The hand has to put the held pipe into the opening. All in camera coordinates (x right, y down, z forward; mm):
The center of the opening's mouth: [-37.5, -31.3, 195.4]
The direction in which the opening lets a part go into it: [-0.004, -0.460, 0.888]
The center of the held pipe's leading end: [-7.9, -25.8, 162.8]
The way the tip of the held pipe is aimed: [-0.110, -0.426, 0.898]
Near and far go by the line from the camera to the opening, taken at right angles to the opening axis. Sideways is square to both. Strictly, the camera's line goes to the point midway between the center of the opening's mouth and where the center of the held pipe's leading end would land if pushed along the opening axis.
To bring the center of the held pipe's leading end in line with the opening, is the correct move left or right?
left
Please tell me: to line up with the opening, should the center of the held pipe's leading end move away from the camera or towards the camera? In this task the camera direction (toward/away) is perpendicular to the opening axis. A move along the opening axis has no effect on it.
away
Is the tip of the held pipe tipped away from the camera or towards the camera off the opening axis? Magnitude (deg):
4.1 deg away
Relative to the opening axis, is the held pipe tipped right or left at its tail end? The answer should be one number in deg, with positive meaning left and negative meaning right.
-5.0
